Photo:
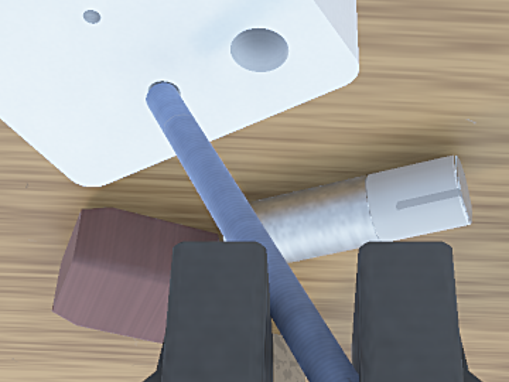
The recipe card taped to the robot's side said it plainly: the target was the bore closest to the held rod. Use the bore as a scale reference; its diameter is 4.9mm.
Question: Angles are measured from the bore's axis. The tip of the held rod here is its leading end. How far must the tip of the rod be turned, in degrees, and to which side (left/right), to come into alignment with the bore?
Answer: 20.5 degrees, right
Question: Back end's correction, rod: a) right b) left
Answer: b
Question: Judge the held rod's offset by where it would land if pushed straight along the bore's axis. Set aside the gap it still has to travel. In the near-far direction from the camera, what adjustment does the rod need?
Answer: Move it farther from the camera.
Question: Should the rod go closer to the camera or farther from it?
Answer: Farther
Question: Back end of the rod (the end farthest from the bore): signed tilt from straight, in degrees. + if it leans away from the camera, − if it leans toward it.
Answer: -17.5°
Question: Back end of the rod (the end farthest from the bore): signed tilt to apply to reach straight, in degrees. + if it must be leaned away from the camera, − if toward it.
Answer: 17.5°
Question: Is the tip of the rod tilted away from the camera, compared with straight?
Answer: Yes
